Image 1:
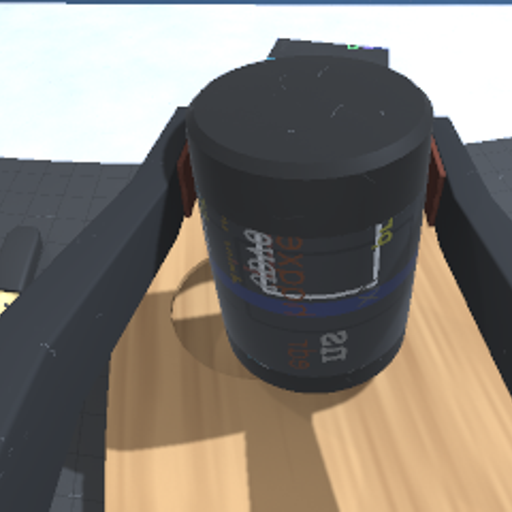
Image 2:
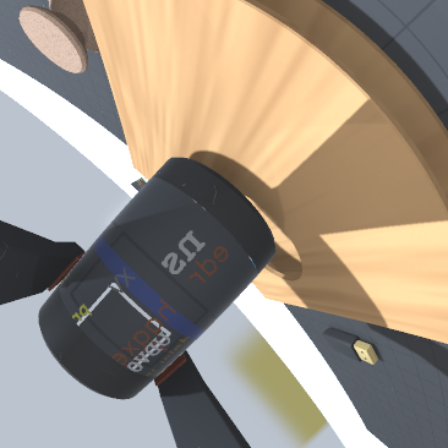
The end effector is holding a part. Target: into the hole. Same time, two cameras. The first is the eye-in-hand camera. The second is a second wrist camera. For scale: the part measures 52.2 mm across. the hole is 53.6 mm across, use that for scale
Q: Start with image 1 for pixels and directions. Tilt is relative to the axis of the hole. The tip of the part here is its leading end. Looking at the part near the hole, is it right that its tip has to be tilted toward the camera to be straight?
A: No
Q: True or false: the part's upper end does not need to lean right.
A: false
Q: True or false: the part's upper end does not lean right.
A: true
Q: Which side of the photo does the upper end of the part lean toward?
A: The left.
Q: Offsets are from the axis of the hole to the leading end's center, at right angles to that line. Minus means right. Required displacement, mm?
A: 18.0 mm
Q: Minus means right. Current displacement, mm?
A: -18.0 mm
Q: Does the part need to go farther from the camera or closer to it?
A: Farther from the camera, by 9.3 mm.
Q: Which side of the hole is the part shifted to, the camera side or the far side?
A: The camera side, 9.3 mm.
